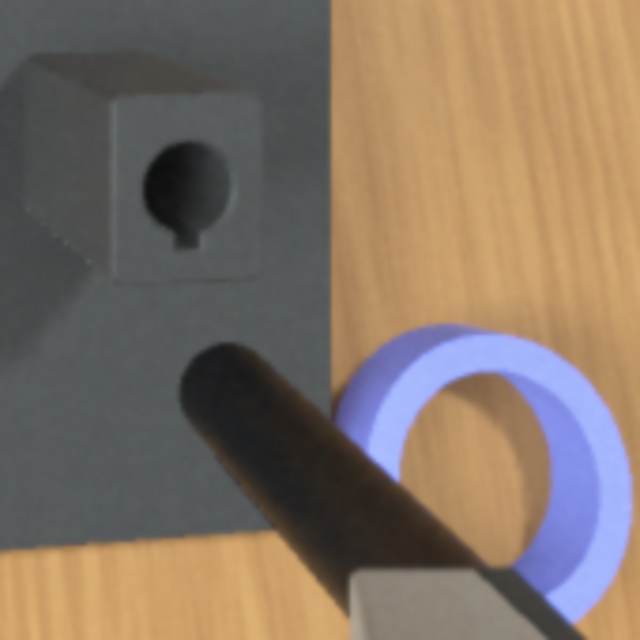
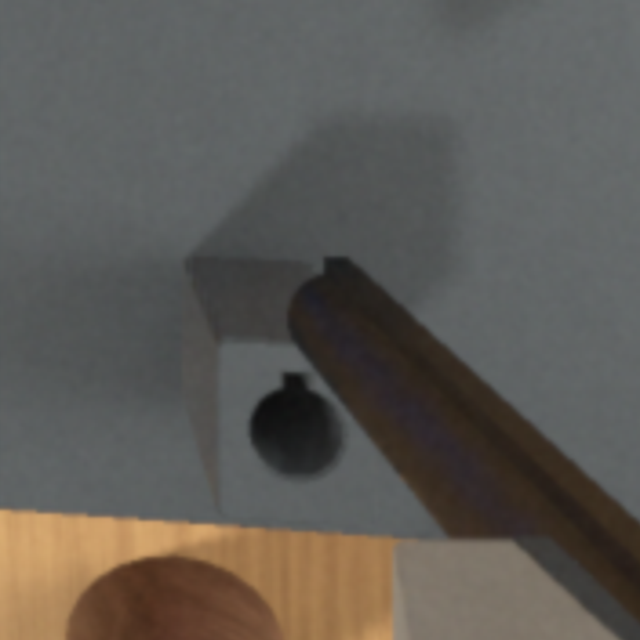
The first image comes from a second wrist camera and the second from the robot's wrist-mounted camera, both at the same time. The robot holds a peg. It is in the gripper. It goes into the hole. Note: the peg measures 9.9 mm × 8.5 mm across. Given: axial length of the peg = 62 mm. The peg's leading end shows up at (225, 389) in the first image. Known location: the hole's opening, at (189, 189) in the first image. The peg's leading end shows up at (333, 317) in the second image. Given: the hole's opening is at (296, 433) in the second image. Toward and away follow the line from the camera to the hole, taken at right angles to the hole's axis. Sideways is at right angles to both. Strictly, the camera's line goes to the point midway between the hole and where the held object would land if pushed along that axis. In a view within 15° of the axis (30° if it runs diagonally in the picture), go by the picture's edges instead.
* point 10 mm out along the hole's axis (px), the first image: (241, 219)
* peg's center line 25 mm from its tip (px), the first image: (372, 543)
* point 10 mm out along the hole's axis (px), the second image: (321, 484)
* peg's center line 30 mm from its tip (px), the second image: (490, 486)
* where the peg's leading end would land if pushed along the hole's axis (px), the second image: (309, 281)
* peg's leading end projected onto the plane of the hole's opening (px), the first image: (177, 348)

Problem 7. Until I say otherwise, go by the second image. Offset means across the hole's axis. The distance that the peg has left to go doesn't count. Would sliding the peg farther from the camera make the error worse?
No

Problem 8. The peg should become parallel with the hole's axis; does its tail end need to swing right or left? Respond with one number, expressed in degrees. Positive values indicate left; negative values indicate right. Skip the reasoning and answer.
4.3

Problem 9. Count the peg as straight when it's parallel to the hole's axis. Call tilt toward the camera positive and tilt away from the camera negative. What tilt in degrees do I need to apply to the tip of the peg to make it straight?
-2.5°

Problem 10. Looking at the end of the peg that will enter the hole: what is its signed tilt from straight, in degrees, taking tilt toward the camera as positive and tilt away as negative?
2.5°

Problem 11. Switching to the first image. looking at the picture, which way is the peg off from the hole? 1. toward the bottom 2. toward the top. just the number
1
